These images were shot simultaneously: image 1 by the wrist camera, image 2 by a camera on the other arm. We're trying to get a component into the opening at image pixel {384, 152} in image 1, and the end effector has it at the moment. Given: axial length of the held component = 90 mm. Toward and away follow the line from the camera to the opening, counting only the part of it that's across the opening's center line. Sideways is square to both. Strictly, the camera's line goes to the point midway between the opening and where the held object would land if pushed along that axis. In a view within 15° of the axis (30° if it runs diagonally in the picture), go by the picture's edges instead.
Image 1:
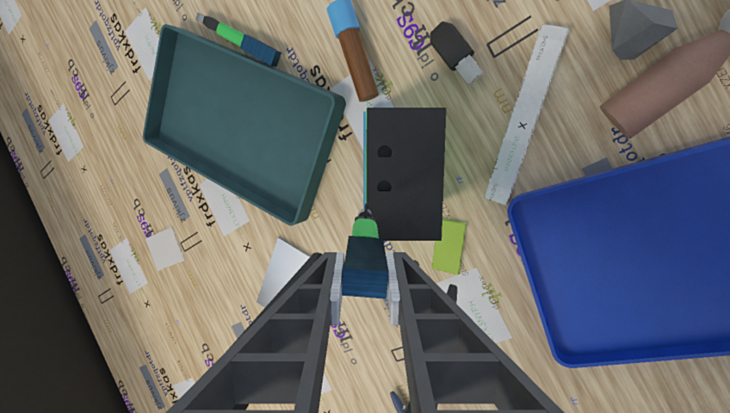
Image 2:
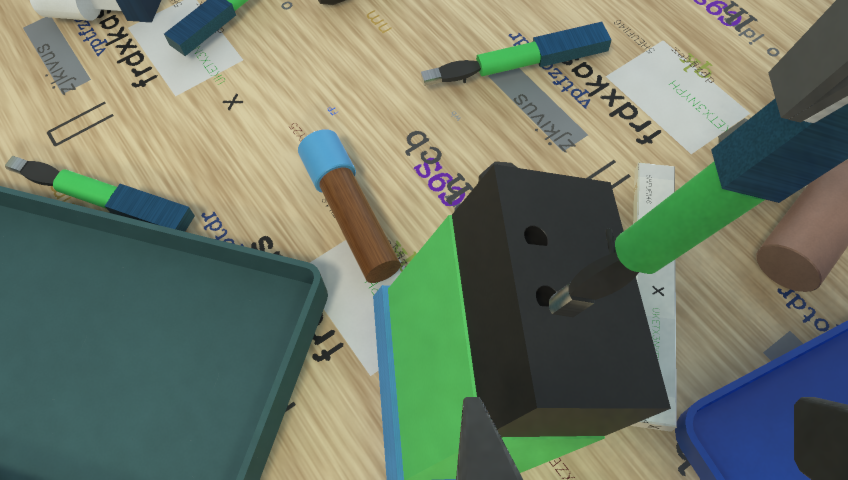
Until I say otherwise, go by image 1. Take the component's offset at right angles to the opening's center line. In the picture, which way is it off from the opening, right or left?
left

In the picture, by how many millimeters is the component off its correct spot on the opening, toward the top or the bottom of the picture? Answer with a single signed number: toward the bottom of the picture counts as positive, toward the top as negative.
+29 mm

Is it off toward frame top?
No

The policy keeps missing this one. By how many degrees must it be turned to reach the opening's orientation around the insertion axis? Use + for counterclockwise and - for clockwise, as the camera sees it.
4.7°
